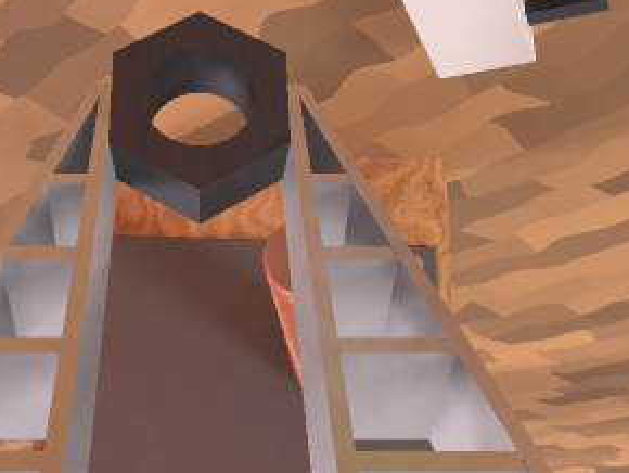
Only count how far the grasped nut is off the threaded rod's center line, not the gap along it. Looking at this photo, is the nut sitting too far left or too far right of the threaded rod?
It's sitting too far left.
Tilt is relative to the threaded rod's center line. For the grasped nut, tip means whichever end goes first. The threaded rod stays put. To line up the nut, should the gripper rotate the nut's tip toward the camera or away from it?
Rotate the tip 8.6° toward the camera.
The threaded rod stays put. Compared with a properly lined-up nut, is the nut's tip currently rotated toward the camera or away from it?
The tip is rotated 8.6° away from the camera.
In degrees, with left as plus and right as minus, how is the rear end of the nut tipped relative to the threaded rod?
-9.0°
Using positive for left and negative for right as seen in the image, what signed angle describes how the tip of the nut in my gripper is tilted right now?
9.0°
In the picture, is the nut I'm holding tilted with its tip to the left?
Yes
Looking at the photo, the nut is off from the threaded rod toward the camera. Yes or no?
No
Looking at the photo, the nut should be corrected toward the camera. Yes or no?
Yes
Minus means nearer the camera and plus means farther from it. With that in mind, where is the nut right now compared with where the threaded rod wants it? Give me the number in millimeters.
+14.6 mm
